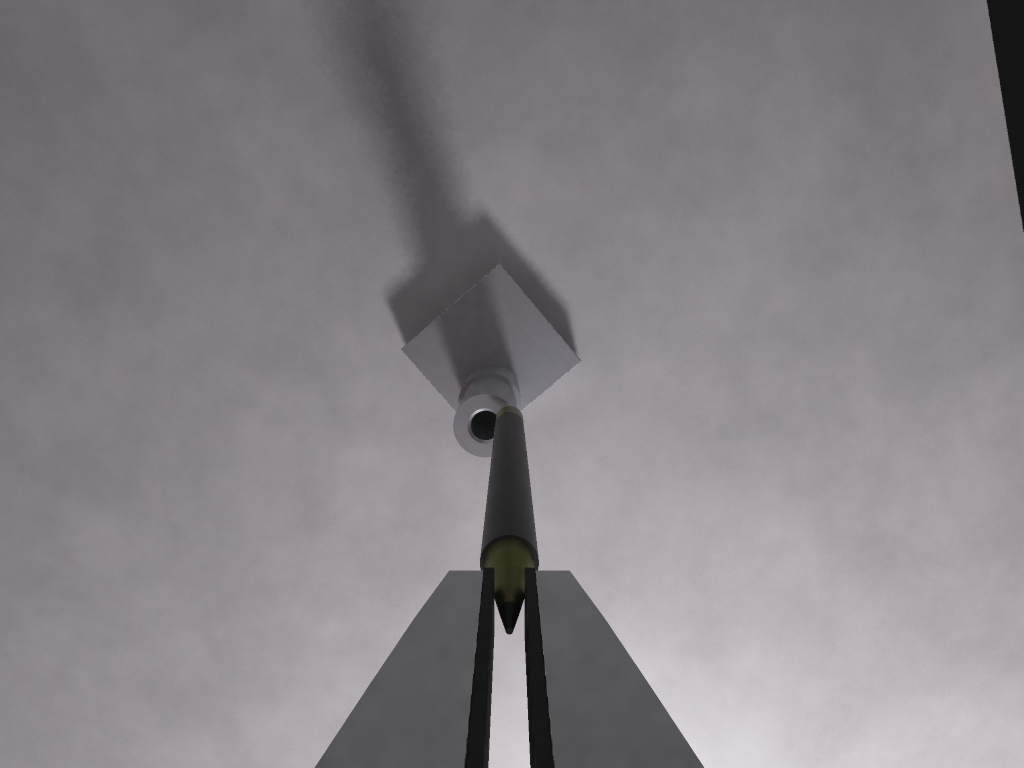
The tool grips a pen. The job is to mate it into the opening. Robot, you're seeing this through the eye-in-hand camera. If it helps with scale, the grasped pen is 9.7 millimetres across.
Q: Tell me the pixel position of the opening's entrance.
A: [485, 426]
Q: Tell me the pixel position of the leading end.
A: [509, 418]
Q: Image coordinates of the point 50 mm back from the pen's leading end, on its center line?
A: [509, 458]
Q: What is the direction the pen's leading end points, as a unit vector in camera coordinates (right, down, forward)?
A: [0.00, -0.15, 0.99]
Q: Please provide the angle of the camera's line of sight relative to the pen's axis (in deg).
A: 12 degrees
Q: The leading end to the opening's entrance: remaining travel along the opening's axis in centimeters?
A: Can't tell exactly when looking along the axis: roughly 0 to 1.9 cm. A look from the side would help.
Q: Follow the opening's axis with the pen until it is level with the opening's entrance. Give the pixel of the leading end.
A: [509, 416]
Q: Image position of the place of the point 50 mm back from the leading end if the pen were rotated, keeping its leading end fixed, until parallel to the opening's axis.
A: [509, 458]
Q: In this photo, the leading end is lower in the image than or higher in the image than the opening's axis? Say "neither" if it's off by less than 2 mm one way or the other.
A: higher
